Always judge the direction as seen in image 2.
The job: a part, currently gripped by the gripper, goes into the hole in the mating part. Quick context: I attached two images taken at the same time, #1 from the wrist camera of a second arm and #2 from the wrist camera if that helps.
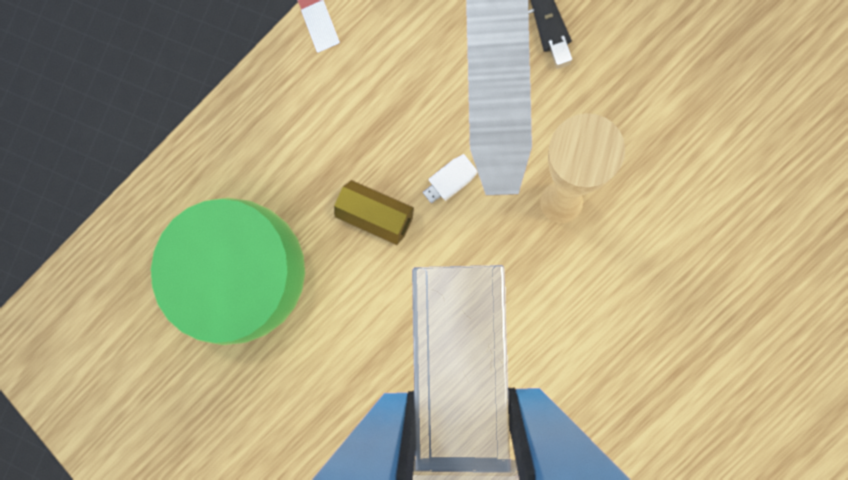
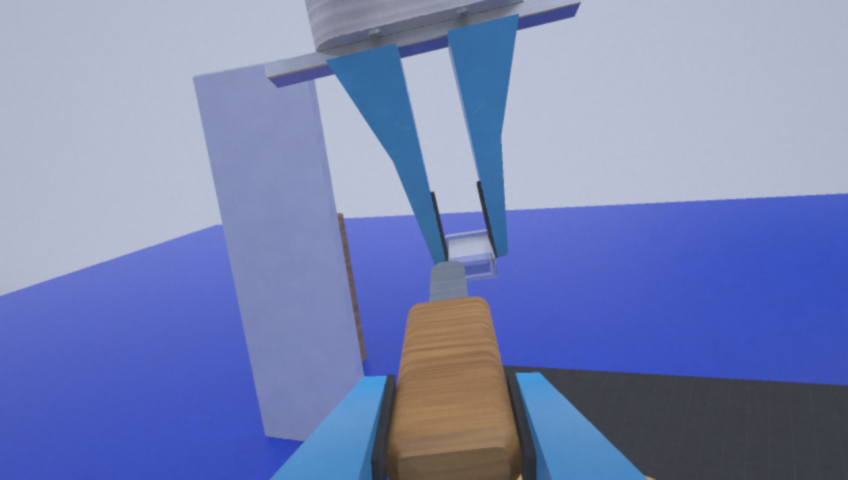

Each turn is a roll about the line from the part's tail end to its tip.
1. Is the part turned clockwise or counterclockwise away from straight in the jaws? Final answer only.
counterclockwise
